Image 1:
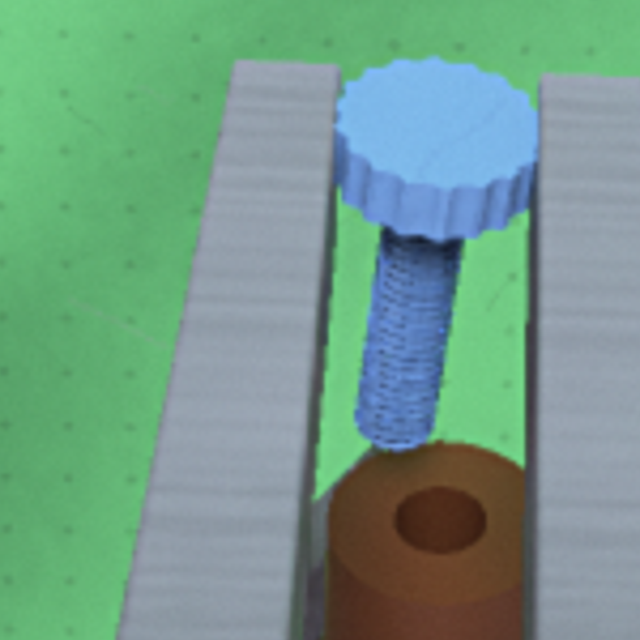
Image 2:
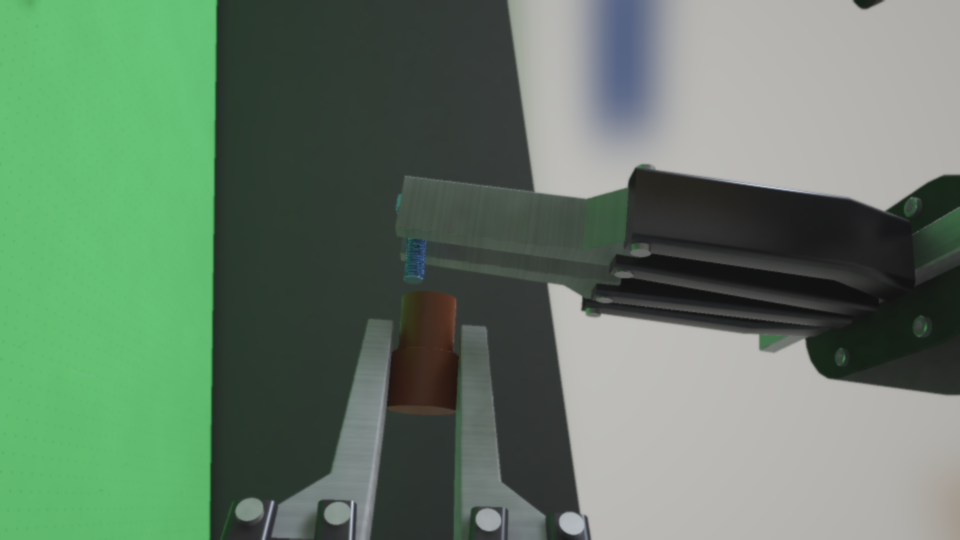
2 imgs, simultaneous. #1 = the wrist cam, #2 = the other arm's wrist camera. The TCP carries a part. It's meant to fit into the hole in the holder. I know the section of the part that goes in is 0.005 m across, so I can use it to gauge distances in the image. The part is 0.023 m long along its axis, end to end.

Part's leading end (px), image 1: [394, 422]
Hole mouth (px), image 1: [440, 520]
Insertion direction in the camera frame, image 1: [-0.07, 0.86, 0.50]
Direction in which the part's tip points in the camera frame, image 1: [-0.15, 0.85, 0.50]
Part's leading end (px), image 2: [413, 280]
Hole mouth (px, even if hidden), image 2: [429, 299]
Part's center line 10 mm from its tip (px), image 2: [416, 244]
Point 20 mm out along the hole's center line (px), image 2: [434, 226]
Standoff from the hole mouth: 3.7 mm
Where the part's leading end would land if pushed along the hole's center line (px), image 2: [412, 294]
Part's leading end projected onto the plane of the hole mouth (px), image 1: [392, 468]

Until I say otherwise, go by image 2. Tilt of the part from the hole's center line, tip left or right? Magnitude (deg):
0°

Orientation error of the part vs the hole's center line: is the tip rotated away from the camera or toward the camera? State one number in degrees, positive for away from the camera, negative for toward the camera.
-5

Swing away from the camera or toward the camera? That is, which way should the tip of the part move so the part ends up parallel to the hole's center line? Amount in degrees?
5° away

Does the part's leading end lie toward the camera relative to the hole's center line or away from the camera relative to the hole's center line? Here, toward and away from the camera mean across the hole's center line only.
Toward

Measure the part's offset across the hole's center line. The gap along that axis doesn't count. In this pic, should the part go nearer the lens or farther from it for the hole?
Farther
